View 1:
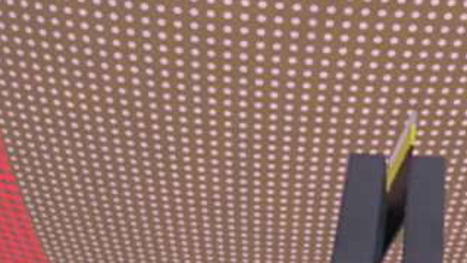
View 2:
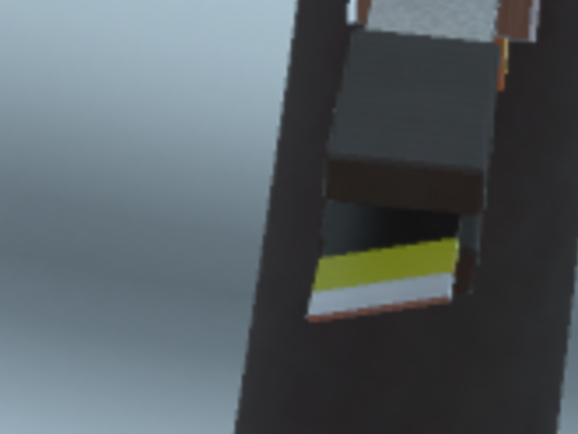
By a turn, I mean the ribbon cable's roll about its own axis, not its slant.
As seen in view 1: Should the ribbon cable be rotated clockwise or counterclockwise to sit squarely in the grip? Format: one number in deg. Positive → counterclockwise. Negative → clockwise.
18

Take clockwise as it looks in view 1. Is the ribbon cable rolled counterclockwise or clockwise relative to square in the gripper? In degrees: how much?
18° clockwise

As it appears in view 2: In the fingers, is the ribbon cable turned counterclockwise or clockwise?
counterclockwise
